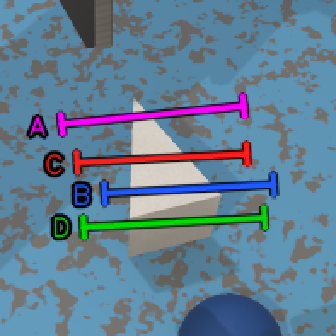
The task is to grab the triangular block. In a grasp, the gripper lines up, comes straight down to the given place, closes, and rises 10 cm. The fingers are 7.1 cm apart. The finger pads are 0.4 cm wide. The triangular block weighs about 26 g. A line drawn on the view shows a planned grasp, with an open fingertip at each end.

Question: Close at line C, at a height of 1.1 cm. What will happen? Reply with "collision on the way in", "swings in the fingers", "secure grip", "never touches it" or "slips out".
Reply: secure grip
